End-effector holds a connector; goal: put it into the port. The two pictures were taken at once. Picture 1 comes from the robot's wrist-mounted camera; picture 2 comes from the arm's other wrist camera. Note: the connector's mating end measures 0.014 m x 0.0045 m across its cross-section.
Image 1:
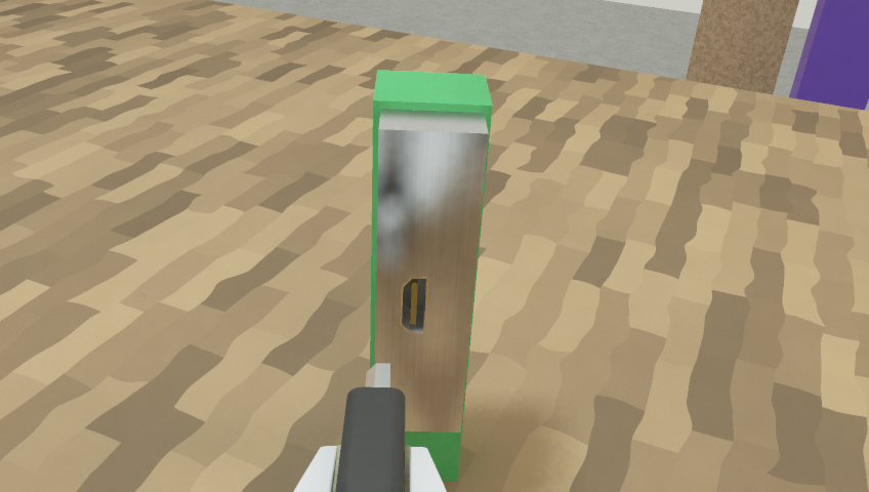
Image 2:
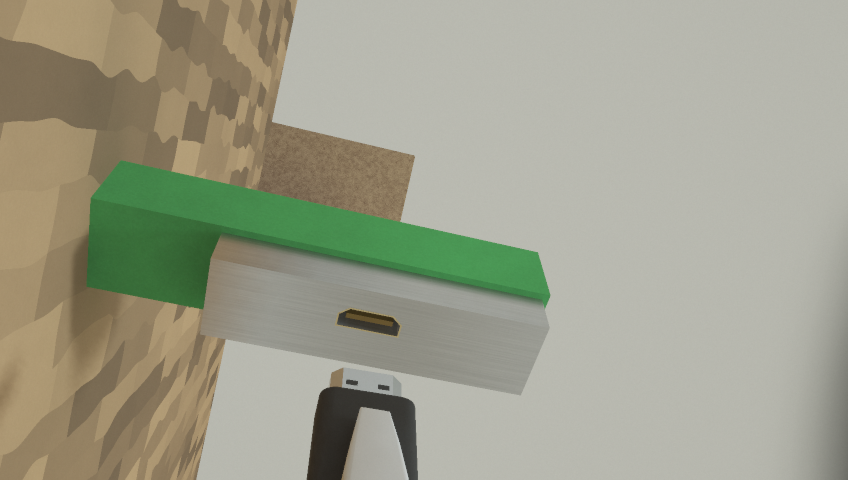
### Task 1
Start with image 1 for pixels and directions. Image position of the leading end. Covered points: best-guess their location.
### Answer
[378, 391]
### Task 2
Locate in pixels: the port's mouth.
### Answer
[413, 306]
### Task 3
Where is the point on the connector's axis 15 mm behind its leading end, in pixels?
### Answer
[374, 447]
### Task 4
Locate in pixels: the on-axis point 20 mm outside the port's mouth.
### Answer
[413, 362]
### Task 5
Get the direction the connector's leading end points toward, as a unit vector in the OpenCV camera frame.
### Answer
[-0.02, -0.49, 0.87]
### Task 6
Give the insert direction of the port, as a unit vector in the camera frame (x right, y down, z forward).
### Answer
[-0.02, -0.50, 0.86]
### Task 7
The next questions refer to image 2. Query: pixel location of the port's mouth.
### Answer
[369, 321]
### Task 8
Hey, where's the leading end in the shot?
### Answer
[366, 379]
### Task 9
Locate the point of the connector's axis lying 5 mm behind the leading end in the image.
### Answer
[365, 396]
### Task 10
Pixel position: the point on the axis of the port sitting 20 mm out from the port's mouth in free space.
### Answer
[365, 378]
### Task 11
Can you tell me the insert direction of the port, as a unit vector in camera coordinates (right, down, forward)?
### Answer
[-0.02, -0.50, 0.86]
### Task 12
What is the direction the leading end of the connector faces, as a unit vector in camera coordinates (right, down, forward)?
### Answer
[-0.04, -0.51, 0.86]
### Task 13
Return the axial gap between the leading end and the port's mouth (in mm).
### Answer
28.0 mm
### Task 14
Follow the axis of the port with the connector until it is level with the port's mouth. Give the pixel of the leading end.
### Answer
[371, 298]
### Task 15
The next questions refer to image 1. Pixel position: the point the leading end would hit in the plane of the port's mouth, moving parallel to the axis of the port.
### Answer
[384, 308]
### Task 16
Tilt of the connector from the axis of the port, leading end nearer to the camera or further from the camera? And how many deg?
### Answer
Further, 1 degree
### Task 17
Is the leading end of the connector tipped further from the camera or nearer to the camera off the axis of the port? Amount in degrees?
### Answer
Further, 1 degree
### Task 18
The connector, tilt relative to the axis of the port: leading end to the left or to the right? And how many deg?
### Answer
0 degrees
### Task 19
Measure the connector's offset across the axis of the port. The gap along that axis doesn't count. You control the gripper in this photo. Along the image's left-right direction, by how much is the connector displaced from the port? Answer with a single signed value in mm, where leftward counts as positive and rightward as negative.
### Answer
+6.7 mm
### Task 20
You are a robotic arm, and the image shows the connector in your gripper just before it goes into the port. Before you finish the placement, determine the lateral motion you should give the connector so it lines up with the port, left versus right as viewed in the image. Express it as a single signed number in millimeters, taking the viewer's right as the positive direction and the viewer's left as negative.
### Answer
+6.7 mm
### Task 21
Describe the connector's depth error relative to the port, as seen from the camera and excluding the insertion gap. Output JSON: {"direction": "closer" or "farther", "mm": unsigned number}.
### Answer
{"direction": "farther", "mm": 0.9}
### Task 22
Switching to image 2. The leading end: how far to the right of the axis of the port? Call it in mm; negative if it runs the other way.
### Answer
+0.2
